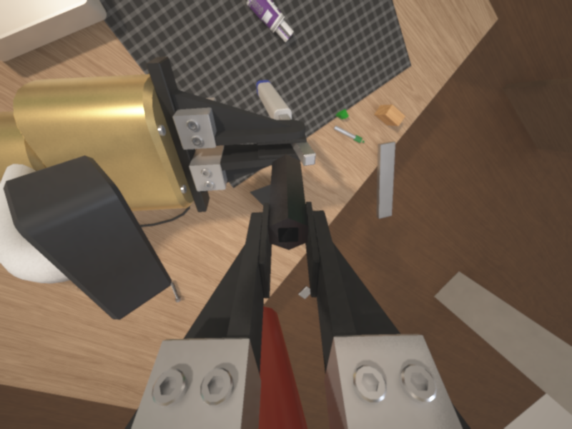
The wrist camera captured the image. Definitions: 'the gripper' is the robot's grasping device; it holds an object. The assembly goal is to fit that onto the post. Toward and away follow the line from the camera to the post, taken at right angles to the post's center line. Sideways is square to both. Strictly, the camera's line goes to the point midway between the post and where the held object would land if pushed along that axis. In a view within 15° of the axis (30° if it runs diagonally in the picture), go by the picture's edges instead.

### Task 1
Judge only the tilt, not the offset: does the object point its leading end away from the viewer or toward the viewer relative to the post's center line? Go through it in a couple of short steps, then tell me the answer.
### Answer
Leading end at [286, 168]
30 mm back along its center line: [287, 209]
If it were straight, that would be at [305, 209]
The difference has a component of 7.6 px toward the viewer
At about 1.97 px/mm, that's 7.6 / 1.97 = 3.9 mm
Its rear end leans asin(3.9 / 30) = 7° that way, so its leading end points away from the viewer
Answer: Away
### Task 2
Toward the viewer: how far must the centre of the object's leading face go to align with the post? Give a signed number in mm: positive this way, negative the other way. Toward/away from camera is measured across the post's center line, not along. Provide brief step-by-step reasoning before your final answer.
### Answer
Leading end at [286, 168], post at [310, 160]
Gap along the axis ≈ 8.8 mm
Pushed straight on, it lands at [282, 159]
Its miss has a component of 15.3 px toward the viewer
Scale that way ≈ 1.7 px/mm
Offset = 15.3 / 1.7 = 9.0 mm
Answer: -9.0
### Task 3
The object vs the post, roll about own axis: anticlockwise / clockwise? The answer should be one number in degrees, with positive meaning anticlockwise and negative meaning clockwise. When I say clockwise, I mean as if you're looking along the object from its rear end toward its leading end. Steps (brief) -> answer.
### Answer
Across its leading end, its midline runs from [272, 169] to [300, 168]
Matched to the post, that would run from [272, 169] to [300, 168]
So it's rolled about 0°
Answer: 0
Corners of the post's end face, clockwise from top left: [305, 156], [315, 155], [314, 164], [304, 165]
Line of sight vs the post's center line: 35 deg
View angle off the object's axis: 30 deg
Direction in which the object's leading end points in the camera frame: [-0.01, -0.65, 0.76]
